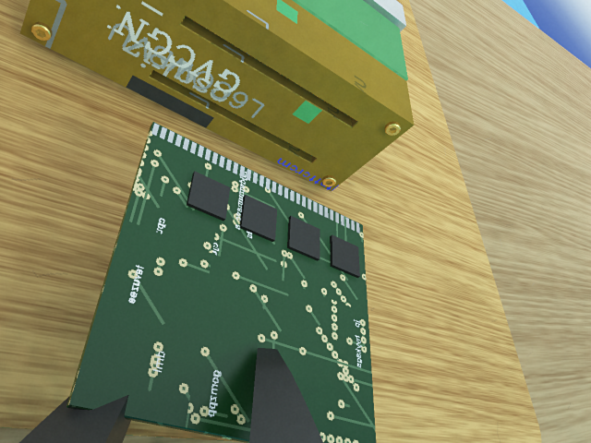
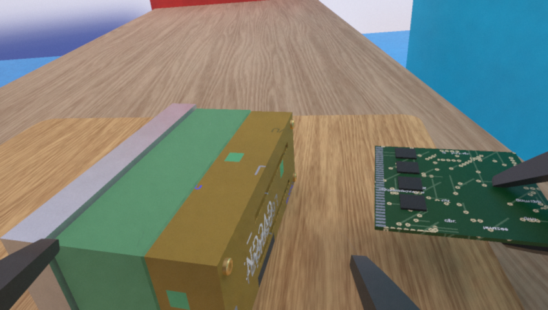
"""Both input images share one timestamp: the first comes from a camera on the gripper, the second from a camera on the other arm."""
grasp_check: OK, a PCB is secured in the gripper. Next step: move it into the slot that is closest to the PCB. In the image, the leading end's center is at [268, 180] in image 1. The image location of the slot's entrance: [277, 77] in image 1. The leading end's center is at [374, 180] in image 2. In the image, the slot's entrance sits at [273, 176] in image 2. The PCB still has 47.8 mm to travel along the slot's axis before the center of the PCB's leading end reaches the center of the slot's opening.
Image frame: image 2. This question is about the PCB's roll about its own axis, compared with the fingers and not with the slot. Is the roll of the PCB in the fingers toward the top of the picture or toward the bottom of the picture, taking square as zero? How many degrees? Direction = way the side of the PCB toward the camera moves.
up, 31°

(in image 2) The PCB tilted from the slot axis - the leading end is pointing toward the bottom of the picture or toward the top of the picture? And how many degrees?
0°

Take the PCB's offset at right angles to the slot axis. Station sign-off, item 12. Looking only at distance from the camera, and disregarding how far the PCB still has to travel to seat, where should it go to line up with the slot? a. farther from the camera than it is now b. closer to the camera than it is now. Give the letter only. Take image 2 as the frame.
a

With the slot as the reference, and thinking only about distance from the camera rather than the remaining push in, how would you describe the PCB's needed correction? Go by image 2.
Further from the camera

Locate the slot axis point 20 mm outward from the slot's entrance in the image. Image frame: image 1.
[274, 118]

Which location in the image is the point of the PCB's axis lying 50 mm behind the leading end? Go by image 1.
[253, 358]

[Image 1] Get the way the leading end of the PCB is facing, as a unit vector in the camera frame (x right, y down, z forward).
[0.03, -0.80, 0.60]

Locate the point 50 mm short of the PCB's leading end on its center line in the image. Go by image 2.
[496, 189]

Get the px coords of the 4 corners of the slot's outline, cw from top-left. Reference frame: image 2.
[287, 142], [287, 147], [255, 223], [254, 216]

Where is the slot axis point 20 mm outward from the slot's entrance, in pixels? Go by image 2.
[314, 178]

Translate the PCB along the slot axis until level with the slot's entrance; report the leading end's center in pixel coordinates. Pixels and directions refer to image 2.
[272, 174]

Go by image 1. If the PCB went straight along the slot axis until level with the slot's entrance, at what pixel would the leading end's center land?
[276, 70]

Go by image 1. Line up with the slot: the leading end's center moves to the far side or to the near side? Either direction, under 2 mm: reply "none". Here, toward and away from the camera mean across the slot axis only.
far side
